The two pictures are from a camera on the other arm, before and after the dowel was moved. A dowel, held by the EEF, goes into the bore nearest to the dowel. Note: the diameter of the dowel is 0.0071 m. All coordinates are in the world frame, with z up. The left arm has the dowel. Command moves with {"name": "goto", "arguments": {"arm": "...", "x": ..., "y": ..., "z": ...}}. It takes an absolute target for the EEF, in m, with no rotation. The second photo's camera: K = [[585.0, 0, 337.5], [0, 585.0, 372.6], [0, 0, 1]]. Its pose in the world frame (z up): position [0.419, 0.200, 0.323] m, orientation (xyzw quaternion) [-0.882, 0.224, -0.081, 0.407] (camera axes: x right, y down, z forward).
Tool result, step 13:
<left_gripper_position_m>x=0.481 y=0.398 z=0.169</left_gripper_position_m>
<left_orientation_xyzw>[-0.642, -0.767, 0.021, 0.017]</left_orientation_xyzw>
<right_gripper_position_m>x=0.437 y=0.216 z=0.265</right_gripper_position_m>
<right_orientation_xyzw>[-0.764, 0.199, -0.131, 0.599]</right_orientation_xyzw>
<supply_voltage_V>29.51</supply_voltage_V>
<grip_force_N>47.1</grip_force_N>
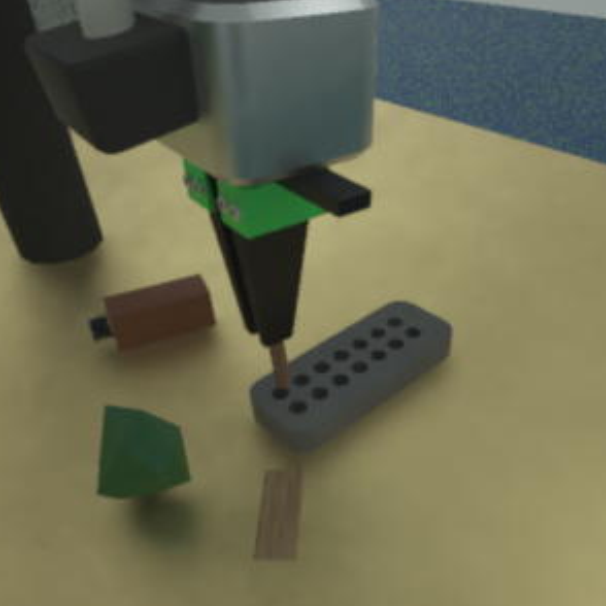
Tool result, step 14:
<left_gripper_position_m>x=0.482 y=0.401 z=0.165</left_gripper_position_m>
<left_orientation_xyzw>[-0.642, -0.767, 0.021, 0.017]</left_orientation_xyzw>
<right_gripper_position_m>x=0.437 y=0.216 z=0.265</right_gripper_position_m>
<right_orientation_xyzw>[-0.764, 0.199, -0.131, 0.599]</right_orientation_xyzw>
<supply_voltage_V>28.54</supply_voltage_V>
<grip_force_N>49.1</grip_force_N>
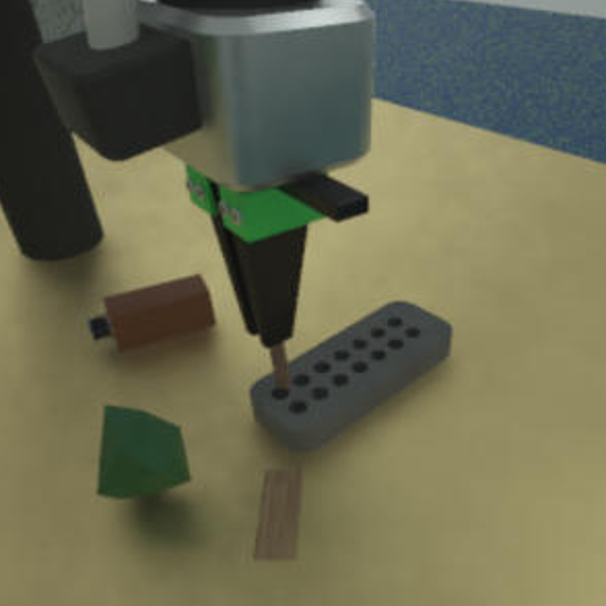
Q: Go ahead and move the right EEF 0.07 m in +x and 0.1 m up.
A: {"name": "goto", "arguments": {"arm": "right", "x": 0.507, "y": 0.216, "z": 0.365}}
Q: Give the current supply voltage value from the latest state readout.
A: 28.54 V
